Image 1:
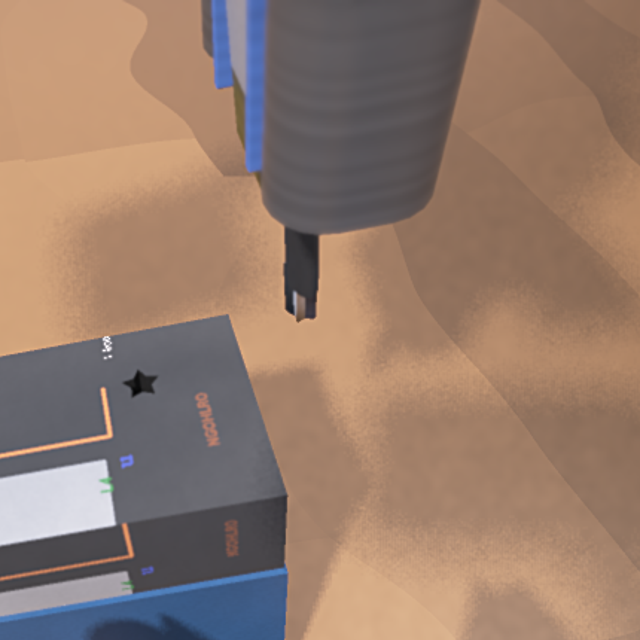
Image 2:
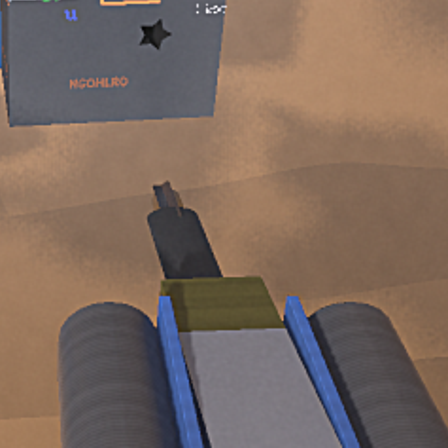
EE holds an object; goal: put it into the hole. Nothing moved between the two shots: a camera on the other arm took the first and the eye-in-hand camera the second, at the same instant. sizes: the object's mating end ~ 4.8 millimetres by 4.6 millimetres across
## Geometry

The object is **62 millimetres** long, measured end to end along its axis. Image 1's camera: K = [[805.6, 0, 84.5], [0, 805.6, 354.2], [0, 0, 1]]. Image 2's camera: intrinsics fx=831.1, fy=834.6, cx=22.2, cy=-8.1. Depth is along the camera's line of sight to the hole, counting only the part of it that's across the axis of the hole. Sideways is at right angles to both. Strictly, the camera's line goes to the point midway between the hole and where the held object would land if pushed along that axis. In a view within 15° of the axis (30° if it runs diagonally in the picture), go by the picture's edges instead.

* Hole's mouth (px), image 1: [141, 383]
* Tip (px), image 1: [302, 313]
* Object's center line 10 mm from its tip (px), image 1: [301, 266]
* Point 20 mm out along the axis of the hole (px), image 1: [125, 292]
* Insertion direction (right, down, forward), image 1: [0.16, 0.67, 0.72]
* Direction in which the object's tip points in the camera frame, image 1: [0.21, 0.63, 0.75]
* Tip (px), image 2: [162, 190]
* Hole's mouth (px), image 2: [154, 34]
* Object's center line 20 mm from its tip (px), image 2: [190, 266]
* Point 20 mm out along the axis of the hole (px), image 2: [187, 96]
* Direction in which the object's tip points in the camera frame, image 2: [-0.05, -0.35, 0.94]
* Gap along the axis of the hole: 8.0 mm
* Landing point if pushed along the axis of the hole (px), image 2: [151, 163]
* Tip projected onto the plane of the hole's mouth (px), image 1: [300, 348]
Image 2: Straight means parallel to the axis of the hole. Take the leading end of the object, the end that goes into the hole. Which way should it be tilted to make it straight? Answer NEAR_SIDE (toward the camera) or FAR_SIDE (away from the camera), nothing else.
NEAR_SIDE
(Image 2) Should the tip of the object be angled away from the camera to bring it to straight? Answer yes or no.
no
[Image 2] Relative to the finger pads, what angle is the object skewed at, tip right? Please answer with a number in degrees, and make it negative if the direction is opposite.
-3
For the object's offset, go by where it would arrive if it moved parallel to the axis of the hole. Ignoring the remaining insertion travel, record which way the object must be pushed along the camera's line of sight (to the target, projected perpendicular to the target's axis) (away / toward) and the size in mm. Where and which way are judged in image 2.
Toward, 24.1 mm
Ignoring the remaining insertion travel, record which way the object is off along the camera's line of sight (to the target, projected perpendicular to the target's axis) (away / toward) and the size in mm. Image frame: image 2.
Away, 24.1 mm
